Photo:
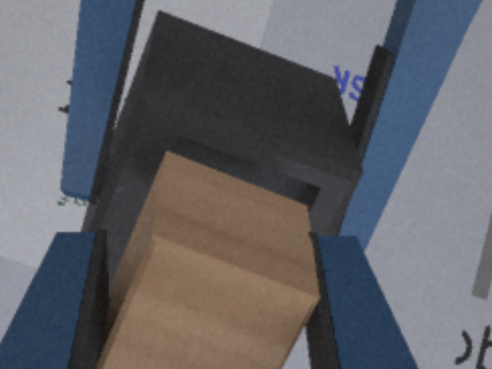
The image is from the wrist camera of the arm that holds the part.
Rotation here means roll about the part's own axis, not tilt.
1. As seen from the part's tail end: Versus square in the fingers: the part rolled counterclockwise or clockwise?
Clockwise
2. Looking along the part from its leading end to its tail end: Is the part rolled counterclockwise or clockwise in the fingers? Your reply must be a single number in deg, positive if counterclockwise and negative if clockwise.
21.4
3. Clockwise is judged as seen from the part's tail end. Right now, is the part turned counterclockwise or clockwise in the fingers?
Clockwise
